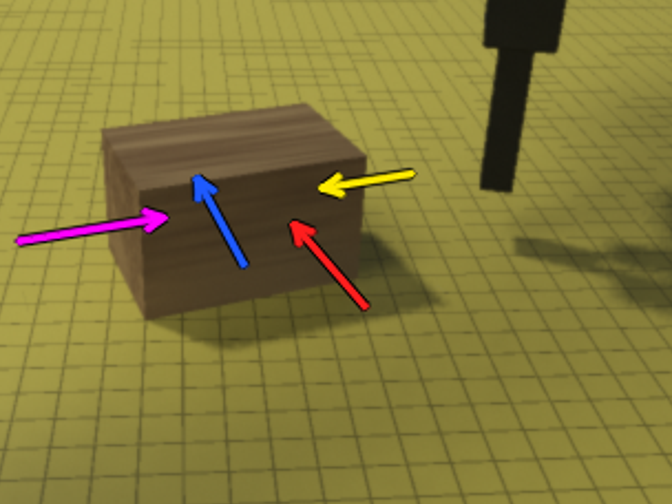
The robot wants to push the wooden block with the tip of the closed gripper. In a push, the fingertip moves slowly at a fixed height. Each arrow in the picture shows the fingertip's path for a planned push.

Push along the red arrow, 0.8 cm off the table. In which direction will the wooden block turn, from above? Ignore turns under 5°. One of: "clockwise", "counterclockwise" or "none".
counterclockwise
